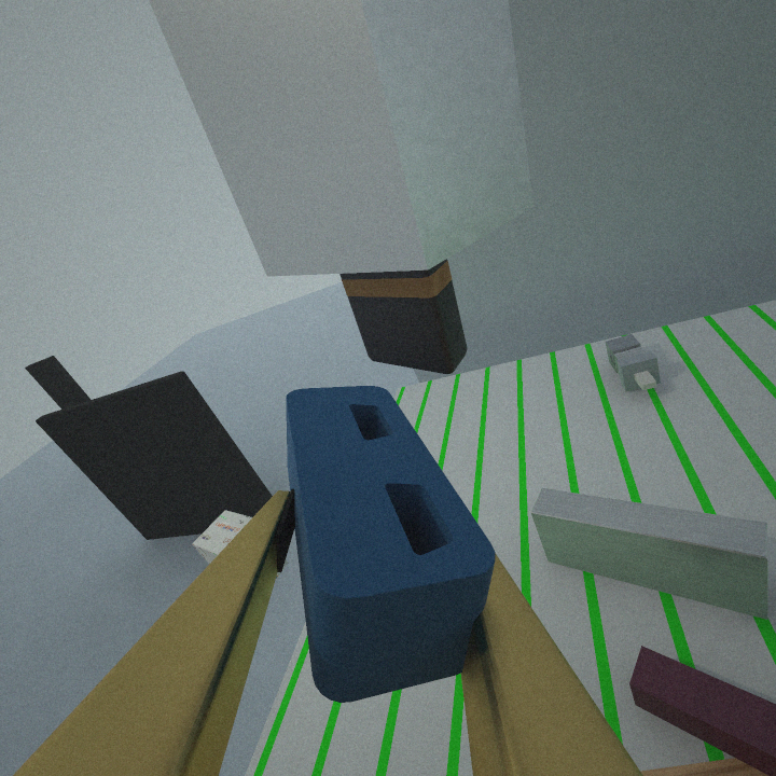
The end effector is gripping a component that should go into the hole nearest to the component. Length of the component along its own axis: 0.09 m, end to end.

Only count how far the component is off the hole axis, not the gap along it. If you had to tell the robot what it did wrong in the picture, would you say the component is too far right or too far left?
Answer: I'd say it's too far left.

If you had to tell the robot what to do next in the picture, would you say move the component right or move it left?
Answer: I'd say move it right.

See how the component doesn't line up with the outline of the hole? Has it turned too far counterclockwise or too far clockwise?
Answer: counterclockwise

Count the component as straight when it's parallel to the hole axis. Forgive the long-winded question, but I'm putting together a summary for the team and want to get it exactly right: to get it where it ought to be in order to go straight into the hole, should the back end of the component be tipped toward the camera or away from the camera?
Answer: Away

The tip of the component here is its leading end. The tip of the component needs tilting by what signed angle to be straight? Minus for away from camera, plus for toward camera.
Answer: +8°

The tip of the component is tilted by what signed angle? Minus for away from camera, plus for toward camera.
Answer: -8°

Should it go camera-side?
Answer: Yes.

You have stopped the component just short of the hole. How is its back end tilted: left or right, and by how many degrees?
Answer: Left, 20°
